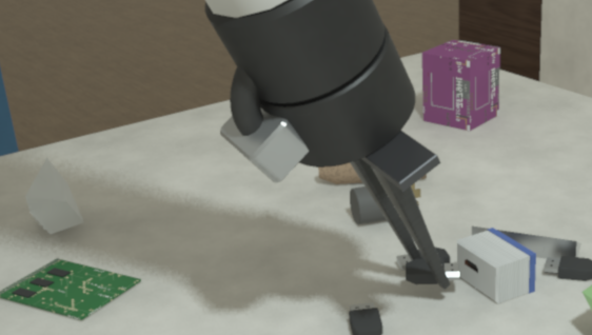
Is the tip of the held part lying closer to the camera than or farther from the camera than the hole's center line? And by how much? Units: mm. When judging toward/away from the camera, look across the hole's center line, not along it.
1.0 mm closer
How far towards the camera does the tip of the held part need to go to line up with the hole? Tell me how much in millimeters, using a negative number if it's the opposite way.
-1.0
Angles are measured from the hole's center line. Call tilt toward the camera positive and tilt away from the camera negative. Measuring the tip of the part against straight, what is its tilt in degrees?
+27.9°
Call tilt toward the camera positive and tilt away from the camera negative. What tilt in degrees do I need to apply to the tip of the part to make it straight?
-27.9°
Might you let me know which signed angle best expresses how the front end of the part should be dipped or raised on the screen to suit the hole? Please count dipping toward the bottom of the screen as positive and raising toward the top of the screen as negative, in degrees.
-16.9°
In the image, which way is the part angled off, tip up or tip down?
Tip down
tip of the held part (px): x=459, y=270
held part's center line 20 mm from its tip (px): x=425, y=271
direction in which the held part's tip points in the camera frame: [1.00, -0.03, 0.02]
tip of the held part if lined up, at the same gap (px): x=458, y=269
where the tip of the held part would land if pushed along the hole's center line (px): x=472, y=266
